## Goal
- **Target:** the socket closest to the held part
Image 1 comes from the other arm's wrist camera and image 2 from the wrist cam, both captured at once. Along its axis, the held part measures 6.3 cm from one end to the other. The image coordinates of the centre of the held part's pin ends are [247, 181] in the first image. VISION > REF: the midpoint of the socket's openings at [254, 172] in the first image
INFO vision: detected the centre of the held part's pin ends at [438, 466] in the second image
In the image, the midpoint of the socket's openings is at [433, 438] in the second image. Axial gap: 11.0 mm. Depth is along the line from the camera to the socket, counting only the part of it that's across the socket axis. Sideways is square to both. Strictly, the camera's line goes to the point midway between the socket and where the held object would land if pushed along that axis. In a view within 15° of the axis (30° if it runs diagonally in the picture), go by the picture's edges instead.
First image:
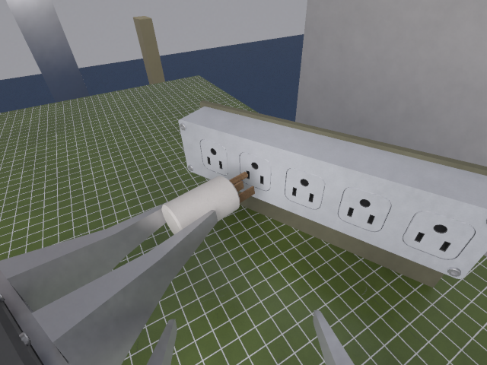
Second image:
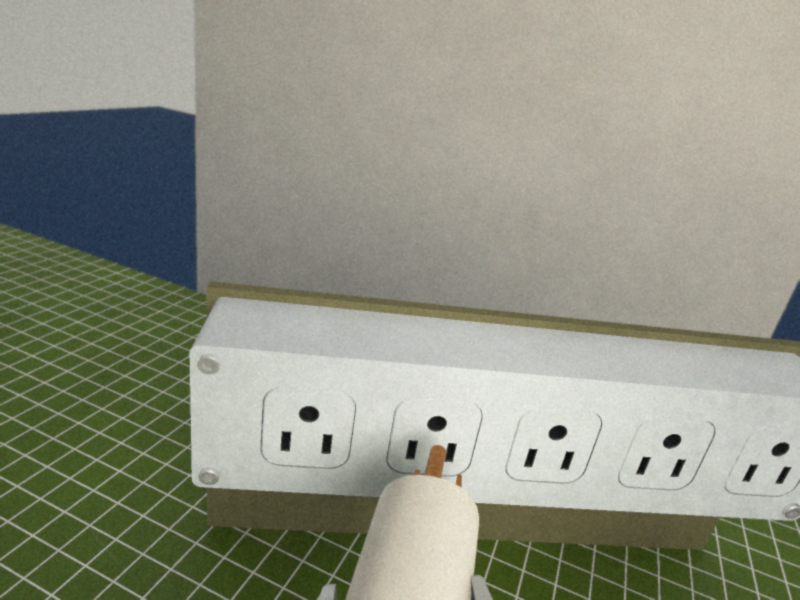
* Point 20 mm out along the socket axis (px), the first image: [240, 186]
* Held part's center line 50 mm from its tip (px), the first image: [189, 214]
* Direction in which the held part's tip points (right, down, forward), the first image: [0.76, -0.43, 0.49]
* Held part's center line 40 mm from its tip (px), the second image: [413, 579]
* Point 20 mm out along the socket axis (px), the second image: [442, 485]
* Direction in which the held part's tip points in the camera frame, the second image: [0.21, -0.40, 0.89]
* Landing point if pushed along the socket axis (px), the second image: [434, 441]
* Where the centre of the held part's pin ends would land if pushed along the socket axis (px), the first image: [255, 173]
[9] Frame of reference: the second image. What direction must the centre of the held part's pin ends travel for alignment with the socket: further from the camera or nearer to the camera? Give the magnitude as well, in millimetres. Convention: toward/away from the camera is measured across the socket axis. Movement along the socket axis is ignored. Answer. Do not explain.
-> Nearer, 1.2 mm
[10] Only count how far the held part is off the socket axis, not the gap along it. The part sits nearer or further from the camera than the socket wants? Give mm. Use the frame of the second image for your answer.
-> Further, 1.2 mm.
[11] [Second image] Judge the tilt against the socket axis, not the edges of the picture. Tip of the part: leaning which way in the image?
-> Right
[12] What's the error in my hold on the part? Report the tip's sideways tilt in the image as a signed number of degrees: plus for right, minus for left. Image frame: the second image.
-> 16°
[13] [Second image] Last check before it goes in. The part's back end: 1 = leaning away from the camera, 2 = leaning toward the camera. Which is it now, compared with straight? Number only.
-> 2
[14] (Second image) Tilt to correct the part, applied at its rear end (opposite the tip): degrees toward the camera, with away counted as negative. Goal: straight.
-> -4°
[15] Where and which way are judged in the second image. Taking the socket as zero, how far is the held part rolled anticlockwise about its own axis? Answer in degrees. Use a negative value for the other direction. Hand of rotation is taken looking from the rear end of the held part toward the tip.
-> +10
